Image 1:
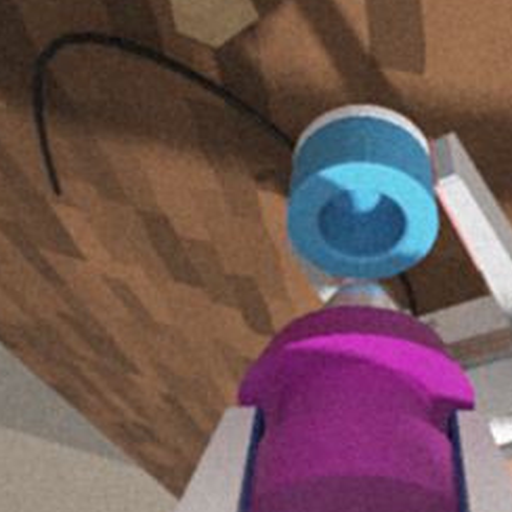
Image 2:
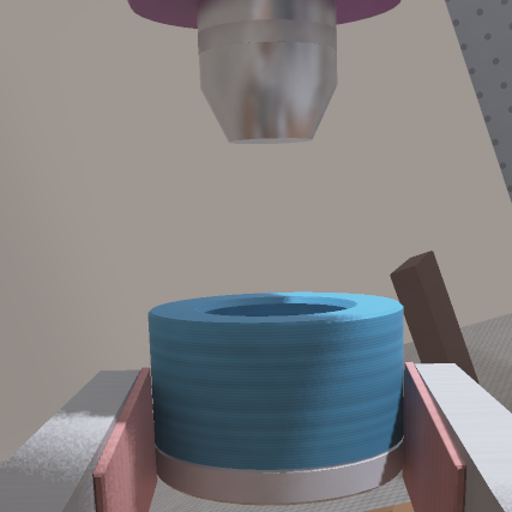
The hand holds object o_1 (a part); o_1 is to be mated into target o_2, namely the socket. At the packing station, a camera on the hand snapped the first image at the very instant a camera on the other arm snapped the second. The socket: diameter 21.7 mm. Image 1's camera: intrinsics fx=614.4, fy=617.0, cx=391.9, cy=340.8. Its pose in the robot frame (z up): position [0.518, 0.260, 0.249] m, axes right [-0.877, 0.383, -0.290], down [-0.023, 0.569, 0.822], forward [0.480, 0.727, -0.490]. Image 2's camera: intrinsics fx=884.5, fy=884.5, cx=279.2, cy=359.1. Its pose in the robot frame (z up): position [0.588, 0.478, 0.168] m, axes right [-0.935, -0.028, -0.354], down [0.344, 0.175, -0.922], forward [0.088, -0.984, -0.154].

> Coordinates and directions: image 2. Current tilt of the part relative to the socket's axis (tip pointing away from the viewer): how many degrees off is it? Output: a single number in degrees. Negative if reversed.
-0.1
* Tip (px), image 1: [360, 299]
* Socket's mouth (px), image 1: [362, 227]
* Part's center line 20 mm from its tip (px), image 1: [358, 373]
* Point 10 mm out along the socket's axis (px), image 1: [361, 256]
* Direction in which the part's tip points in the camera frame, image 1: [-0.01, -0.79, 0.62]
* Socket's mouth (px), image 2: [275, 305]
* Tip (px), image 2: [270, 141]
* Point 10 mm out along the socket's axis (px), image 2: [273, 235]
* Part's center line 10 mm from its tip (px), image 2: [268, 67]
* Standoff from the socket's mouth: 23 mm
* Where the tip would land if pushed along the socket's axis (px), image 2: [275, 305]
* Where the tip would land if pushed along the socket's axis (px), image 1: [361, 227]
